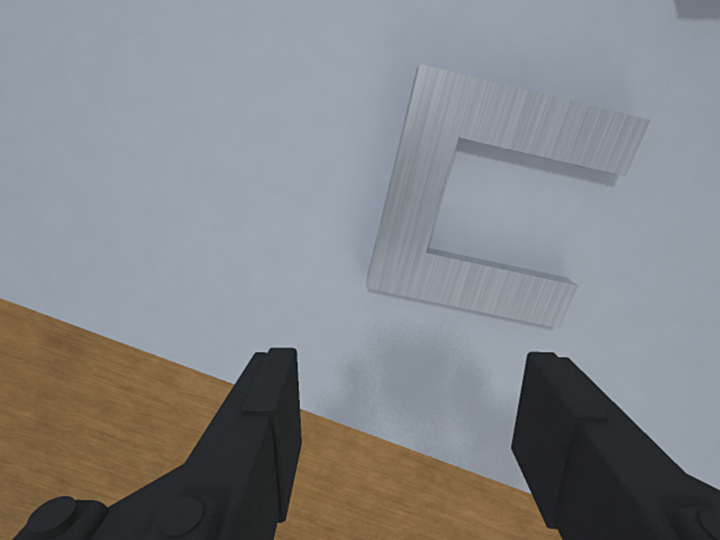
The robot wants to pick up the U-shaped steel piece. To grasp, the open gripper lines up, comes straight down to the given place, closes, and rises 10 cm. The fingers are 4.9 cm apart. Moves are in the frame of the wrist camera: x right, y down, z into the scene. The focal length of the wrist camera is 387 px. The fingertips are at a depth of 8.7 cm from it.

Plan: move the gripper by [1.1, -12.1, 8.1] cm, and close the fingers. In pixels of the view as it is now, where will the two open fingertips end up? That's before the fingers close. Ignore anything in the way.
[354, 58] and [467, 59]

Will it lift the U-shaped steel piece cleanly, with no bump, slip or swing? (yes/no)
no
